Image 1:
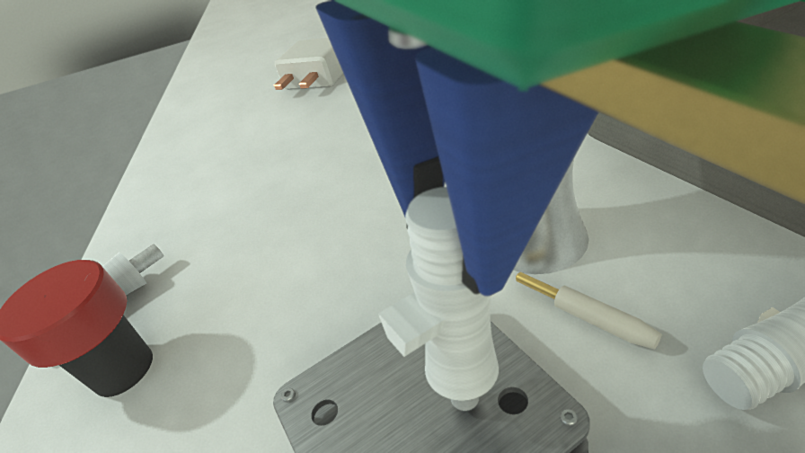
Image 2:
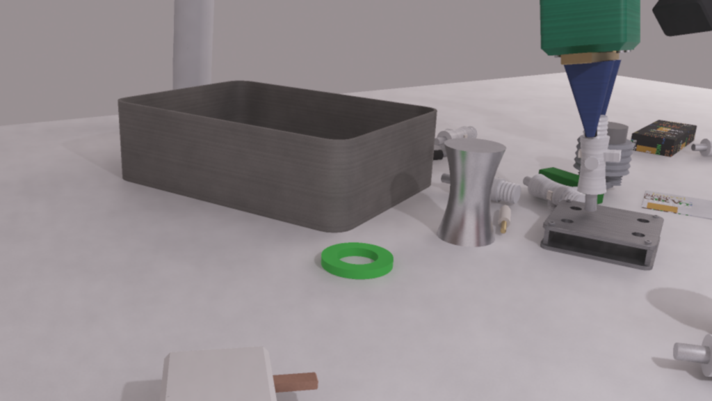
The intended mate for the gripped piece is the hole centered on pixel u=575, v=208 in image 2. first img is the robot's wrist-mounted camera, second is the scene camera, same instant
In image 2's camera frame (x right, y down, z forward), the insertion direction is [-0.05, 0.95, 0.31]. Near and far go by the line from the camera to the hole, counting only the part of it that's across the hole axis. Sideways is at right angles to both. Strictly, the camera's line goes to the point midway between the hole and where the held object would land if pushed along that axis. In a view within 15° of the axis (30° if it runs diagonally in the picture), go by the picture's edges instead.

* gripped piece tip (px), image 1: [464, 398]
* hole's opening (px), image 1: [512, 400]
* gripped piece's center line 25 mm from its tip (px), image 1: [458, 340]
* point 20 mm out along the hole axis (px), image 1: [507, 359]
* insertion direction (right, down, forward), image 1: [0.21, 0.75, 0.63]
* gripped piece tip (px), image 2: [590, 210]
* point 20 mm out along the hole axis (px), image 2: [580, 181]
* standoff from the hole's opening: 3 mm
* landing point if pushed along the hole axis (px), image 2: [589, 214]
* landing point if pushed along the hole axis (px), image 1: [466, 404]

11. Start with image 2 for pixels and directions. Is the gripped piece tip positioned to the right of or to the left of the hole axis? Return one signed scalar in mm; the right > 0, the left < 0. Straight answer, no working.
10

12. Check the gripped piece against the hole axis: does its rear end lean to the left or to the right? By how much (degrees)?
5° left

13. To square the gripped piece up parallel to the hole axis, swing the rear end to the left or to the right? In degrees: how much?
5° right

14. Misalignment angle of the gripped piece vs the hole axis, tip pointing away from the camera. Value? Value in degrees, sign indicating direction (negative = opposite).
0

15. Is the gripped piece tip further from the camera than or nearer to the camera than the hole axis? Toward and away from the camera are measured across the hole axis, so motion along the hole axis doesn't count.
nearer

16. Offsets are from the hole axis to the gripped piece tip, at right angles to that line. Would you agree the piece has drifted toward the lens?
Yes

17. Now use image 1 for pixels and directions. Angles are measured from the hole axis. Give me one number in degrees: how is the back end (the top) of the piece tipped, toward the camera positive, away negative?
-3°
